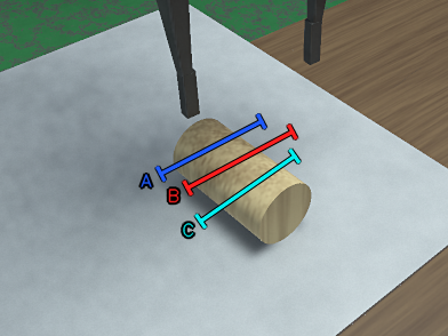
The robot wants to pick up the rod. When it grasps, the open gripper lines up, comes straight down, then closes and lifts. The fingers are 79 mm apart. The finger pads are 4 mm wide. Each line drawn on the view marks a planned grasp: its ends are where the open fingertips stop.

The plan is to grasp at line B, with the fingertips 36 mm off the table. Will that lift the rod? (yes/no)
no
